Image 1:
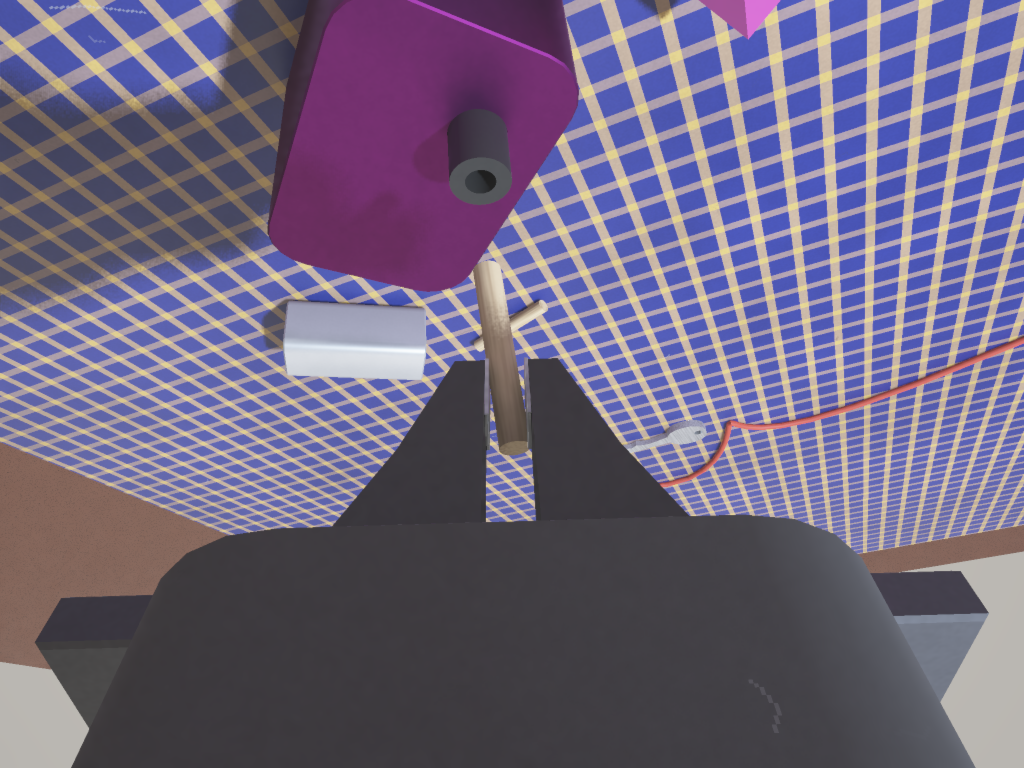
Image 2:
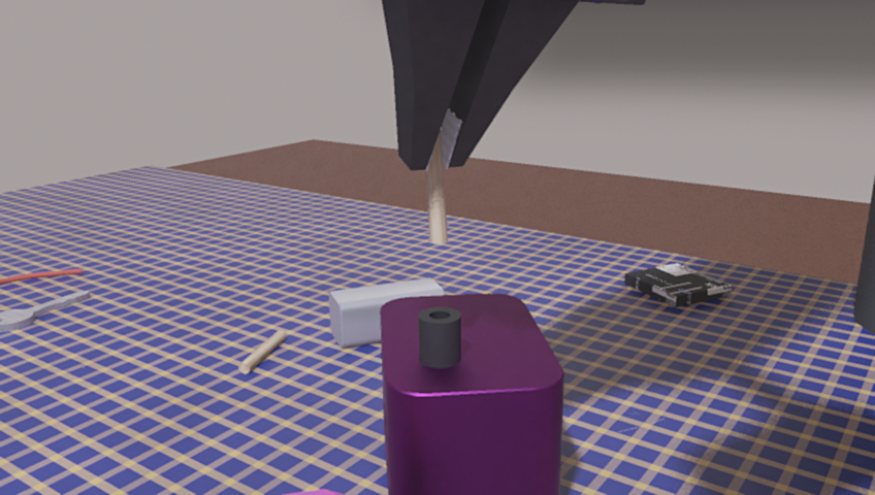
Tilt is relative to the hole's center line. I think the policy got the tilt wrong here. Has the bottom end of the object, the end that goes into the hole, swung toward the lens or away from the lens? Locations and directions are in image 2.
away

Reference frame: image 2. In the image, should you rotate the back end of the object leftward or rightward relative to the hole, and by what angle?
Rightward, 3°

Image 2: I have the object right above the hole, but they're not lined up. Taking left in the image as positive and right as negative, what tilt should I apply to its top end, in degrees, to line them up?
-3°

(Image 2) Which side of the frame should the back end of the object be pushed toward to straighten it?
Right
